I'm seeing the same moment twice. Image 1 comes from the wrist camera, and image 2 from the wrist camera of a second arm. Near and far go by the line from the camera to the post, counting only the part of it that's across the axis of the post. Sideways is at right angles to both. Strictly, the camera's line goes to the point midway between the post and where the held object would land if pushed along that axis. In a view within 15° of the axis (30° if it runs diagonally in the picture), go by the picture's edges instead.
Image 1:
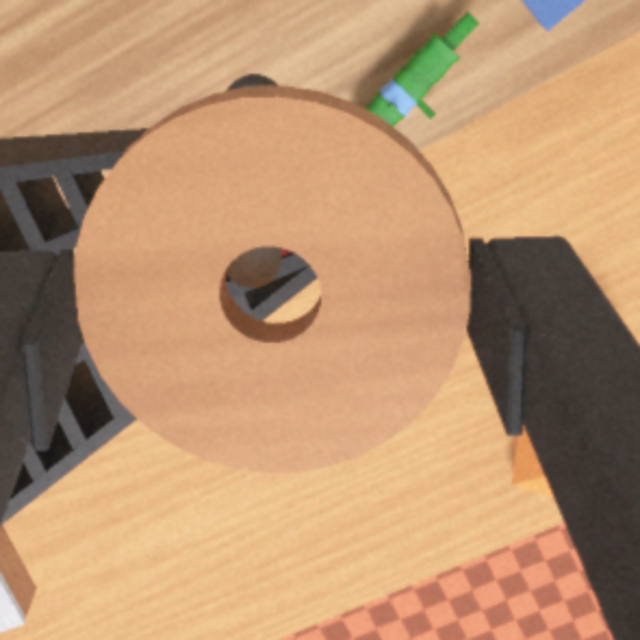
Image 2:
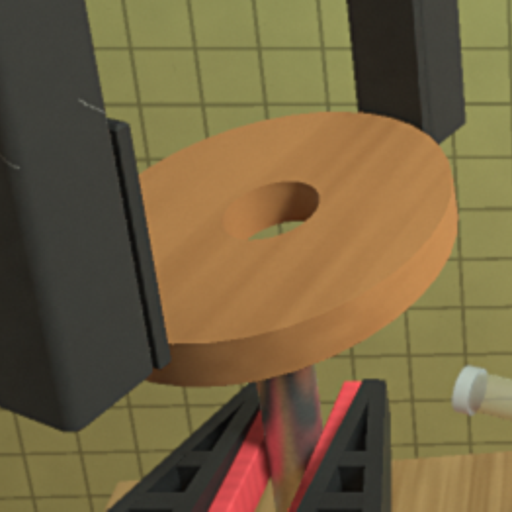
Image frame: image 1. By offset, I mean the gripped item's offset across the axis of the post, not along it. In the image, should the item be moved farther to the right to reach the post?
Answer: No
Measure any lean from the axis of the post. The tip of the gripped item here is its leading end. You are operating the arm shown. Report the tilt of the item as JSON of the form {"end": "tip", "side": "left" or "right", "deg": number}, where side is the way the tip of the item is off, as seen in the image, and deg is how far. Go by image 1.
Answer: {"end": "tip", "side": "right", "deg": 5}
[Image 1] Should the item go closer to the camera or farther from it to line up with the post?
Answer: Farther
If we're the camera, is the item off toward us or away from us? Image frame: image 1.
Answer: toward us
